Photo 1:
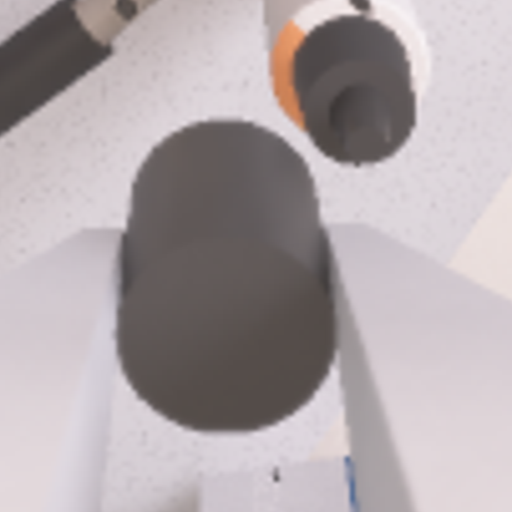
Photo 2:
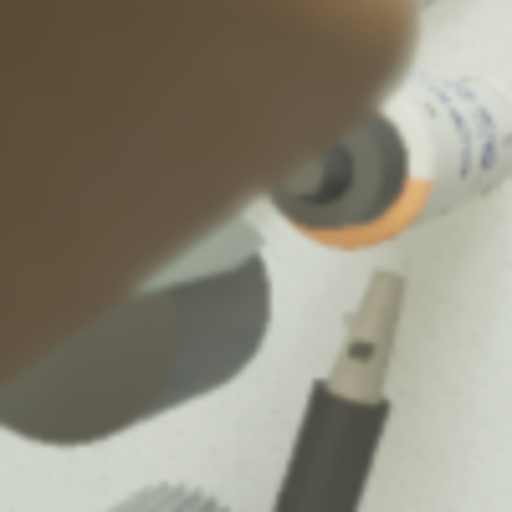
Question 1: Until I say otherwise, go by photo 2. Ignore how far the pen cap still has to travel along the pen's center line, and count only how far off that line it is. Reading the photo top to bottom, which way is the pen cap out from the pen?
Toward the bottom

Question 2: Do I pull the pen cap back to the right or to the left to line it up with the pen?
right

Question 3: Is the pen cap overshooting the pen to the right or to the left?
left
